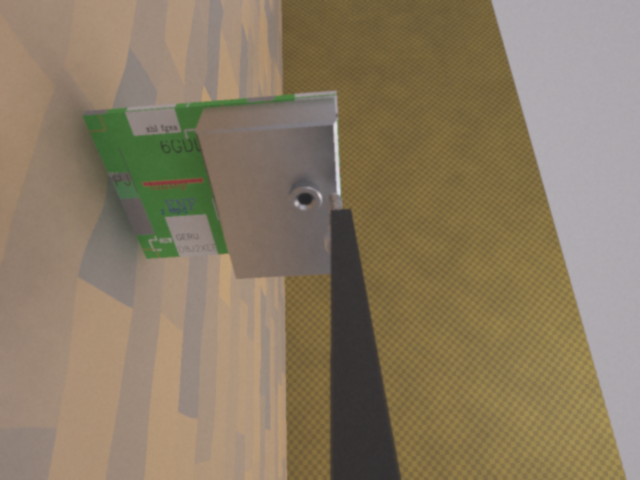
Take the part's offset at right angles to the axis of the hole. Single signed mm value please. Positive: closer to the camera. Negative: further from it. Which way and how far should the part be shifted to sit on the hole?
-2.5

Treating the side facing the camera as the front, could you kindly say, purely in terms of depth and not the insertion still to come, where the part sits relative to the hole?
In front of it

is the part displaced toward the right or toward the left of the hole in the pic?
toward the right

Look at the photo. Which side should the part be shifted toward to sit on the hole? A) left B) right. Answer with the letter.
A
